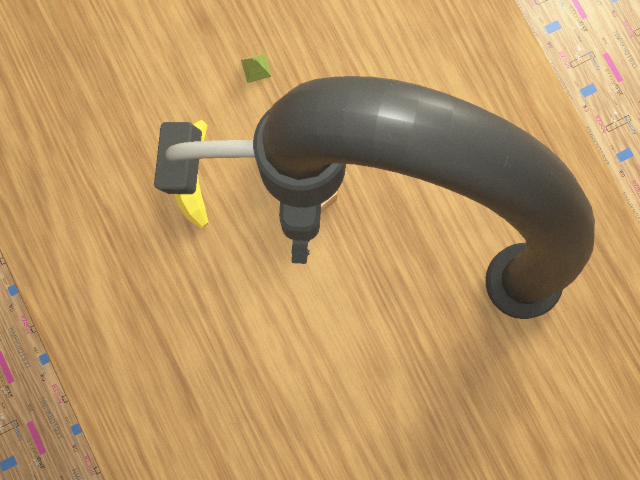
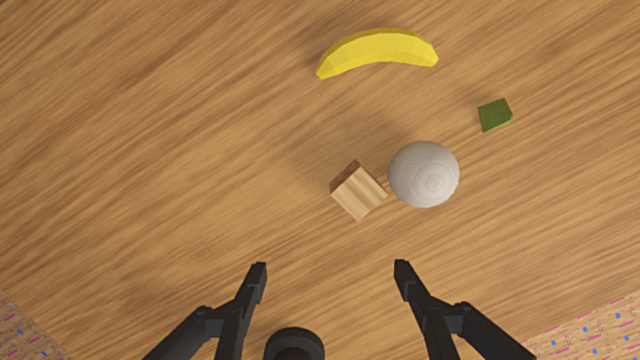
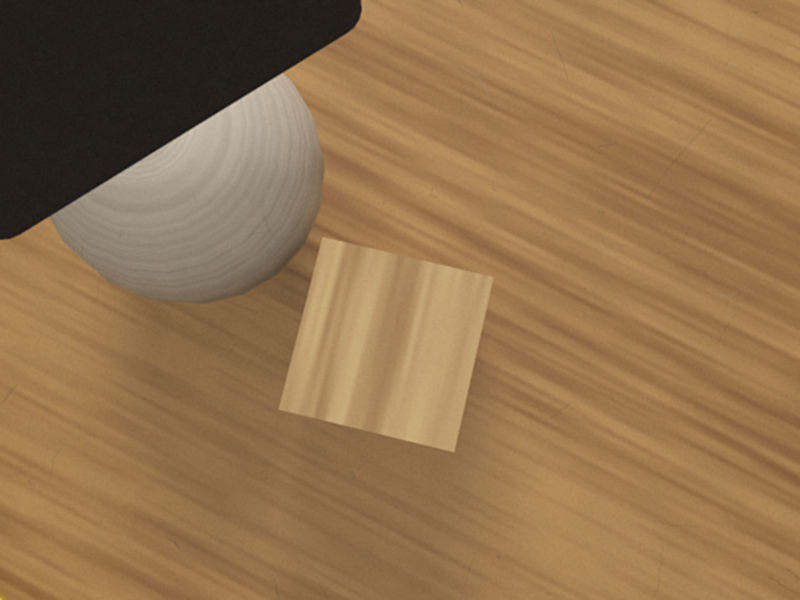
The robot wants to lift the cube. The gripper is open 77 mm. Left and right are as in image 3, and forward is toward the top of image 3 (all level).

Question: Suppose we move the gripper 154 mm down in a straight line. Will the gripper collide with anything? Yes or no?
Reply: Yes
